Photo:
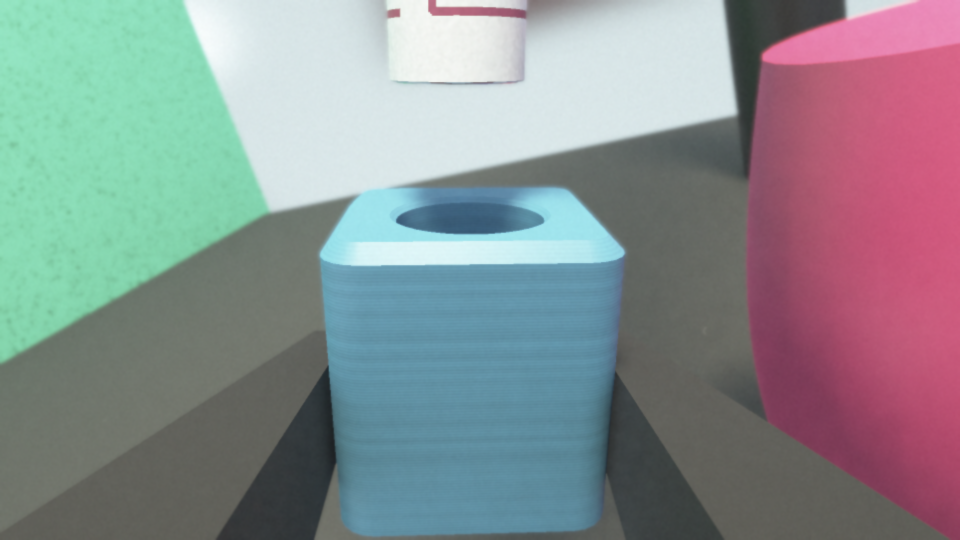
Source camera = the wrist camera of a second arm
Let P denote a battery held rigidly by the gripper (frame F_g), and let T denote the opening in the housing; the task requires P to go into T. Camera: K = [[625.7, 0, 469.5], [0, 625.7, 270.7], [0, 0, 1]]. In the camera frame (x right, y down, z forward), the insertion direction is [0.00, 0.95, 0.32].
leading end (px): [457, 82]
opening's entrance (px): [470, 213]
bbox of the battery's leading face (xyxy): [389, 80, 524, 85]
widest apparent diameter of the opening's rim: 149 px
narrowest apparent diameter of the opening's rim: 35 px
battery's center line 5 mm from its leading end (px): [457, 43]
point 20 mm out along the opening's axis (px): [470, 54]
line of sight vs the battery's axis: 87.8 degrees
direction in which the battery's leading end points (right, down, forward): [0.00, 0.95, 0.32]
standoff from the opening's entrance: 1.65 cm
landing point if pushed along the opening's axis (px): [457, 201]

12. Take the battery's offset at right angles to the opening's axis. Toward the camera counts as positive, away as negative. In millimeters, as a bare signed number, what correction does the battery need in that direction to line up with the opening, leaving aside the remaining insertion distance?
7.2

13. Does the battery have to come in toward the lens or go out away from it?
in
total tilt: 0.0 degrees
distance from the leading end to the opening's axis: 0.74 cm
